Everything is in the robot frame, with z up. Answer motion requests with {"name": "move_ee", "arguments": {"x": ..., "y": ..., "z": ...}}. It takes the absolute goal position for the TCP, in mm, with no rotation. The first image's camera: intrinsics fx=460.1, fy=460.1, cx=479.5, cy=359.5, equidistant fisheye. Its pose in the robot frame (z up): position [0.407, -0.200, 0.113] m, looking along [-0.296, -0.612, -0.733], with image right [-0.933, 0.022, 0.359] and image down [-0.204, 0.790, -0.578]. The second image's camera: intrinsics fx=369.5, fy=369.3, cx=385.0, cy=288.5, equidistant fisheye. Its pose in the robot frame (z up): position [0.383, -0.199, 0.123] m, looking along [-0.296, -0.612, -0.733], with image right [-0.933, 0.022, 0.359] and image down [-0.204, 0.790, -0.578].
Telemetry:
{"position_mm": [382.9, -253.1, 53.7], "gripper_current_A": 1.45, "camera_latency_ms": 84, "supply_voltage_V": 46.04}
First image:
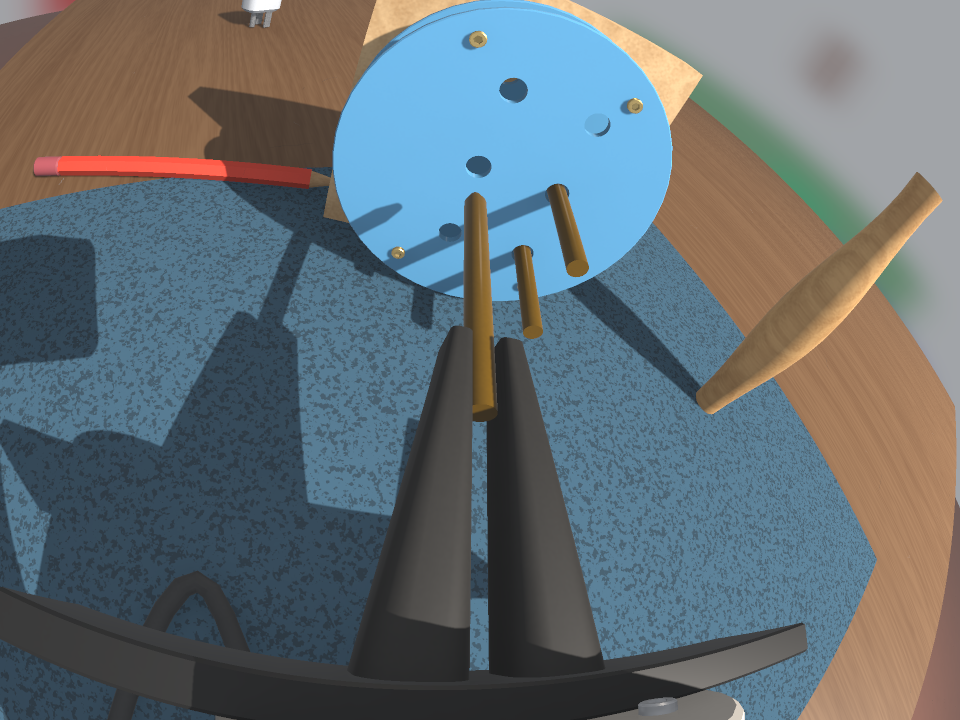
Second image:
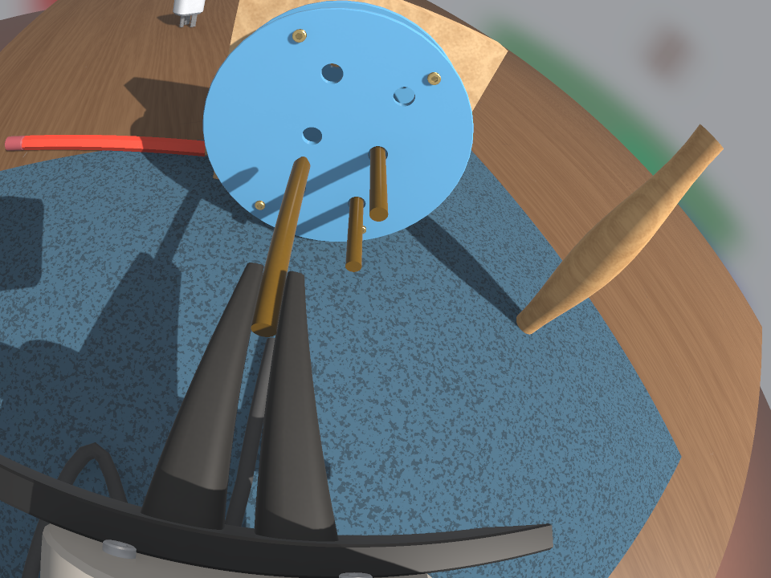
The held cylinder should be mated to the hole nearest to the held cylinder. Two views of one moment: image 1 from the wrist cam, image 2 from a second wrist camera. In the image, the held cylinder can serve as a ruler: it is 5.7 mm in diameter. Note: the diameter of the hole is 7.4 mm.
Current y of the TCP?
-253.1 mm

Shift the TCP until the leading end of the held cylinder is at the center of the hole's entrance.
{"name": "move_ee", "arguments": {"x": 382.3, "y": -267.6, "z": 55.3}}
